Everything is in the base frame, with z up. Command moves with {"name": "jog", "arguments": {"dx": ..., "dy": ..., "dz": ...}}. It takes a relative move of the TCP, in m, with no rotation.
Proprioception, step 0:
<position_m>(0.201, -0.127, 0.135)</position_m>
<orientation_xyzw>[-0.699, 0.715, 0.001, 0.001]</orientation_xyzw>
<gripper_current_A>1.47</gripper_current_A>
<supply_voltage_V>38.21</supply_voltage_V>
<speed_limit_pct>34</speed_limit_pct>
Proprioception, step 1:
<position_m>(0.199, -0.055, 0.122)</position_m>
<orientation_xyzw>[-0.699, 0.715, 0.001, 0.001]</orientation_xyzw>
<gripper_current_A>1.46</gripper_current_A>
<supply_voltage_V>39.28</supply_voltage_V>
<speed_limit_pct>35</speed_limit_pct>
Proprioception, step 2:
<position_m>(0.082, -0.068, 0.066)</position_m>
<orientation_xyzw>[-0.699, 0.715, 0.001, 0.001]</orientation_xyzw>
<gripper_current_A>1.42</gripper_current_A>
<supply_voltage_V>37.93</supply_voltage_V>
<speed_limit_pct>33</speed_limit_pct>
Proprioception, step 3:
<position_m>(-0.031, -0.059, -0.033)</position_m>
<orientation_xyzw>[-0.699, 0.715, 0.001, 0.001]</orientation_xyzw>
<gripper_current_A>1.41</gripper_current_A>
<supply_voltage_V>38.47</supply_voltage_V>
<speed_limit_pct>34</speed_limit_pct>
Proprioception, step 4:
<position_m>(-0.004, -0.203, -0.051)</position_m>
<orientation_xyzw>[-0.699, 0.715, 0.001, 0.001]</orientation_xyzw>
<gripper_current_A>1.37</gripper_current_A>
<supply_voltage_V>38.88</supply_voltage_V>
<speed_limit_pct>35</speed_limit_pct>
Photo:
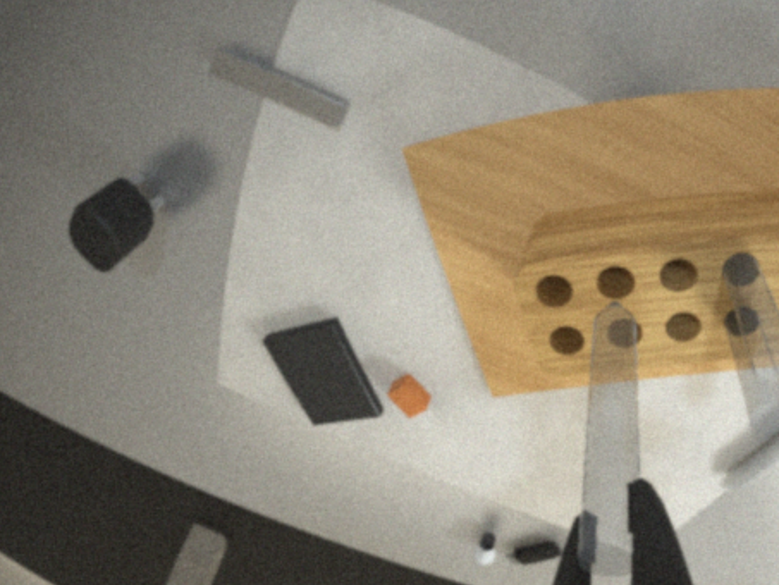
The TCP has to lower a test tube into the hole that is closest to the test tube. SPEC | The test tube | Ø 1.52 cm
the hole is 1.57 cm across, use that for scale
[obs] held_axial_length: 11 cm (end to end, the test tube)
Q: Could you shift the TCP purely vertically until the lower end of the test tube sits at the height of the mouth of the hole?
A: {"name": "jog", "arguments": {"dx": 0.000, "dy": 0.000, "dz": -0.017}}
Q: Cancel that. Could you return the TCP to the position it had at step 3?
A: {"name": "jog", "arguments": {"dx": -0.027, "dy": 0.144, "dz": 0.018}}
